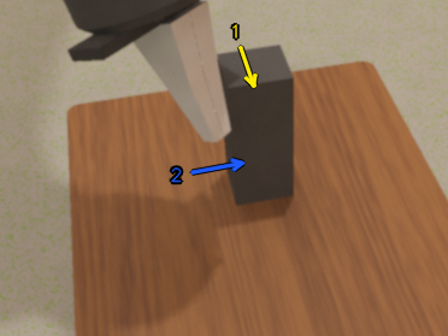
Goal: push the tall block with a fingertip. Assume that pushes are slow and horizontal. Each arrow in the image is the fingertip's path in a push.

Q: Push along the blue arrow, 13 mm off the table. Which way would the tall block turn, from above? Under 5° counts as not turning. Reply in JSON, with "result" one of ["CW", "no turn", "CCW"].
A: {"result": "CW"}
